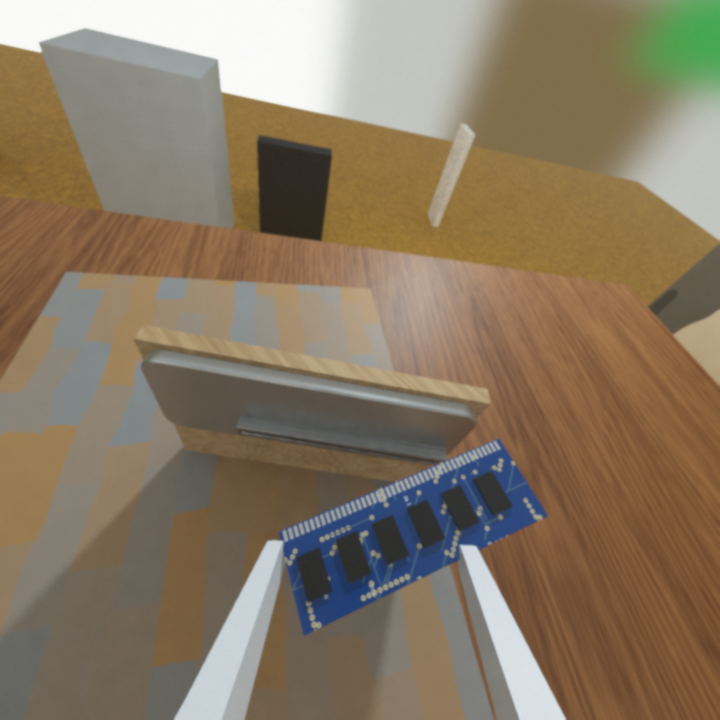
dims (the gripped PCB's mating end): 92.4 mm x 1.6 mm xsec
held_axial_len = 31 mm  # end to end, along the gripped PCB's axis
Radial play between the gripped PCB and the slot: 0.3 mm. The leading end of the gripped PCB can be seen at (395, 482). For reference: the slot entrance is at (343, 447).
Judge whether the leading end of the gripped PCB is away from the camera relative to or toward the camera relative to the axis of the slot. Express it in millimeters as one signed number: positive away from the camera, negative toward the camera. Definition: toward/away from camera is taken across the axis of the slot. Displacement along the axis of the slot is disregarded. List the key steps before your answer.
Leading end at (395, 482), slot at (343, 447)
Gap along the axis ≈ 20.1 mm
Pushed straight in, it lands at (395, 435)
Its miss has a component of 16.2 px toward the camera
Scale that way ≈ 1.05 px/mm
Offset = 16.2 / 1.05 = 15.4 mm
So: -15.4
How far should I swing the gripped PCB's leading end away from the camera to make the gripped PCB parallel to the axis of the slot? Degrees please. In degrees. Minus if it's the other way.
+9
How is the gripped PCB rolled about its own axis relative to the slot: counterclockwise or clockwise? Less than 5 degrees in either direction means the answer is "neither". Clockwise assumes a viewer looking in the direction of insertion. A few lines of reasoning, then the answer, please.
Across its leading end, its midline runs from (285, 529) to (493, 440)
Matched to the slot, that would run from (282, 525) to (483, 449)
So it's rolled about 13° counterclockwise
So: Counterclockwise
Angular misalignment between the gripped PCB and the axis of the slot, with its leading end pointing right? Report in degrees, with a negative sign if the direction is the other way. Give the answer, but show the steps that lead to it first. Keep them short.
Leading end at (395, 482)
30 mm back along its center line: (433, 567)
If it were straight, that would be at (395, 573)
The difference has a component of 39.7 px right
At about 3.03 px/mm, that's 39.7 / 3.03 = 13.1 mm
Its back end leans asin(13.1 / 30) = 26° that way, so its leading end points left
So: -26
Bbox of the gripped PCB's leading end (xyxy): [284, 440, 494, 529]
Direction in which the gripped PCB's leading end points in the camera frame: [-0.37, -0.79, 0.48]
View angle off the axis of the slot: 64 degrees
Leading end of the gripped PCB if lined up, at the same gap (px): (339, 491)
